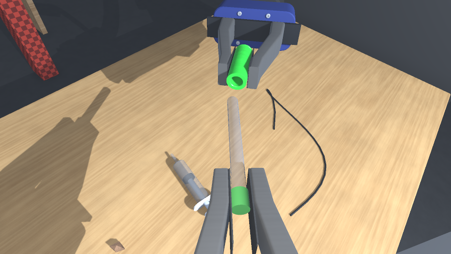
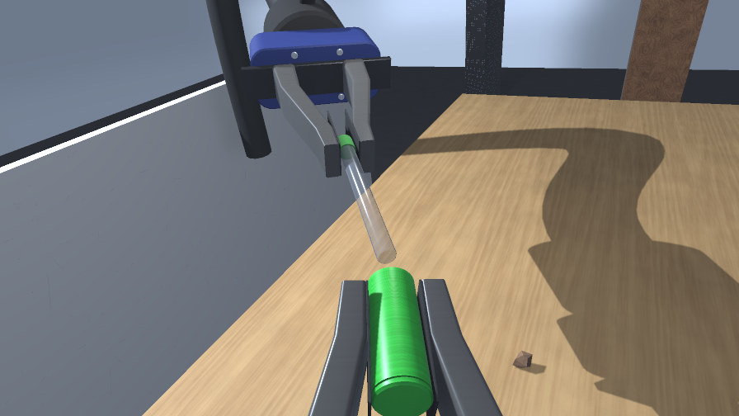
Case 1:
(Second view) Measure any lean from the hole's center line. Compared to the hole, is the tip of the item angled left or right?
Right.

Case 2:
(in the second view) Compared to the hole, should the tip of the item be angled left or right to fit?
Left.

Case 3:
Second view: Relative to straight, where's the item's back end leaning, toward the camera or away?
It's leaning toward the camera.

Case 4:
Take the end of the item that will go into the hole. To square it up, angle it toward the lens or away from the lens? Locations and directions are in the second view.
Toward the lens

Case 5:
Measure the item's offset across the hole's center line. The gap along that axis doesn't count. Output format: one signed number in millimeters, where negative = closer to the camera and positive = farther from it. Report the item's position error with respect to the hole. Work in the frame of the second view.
3.2
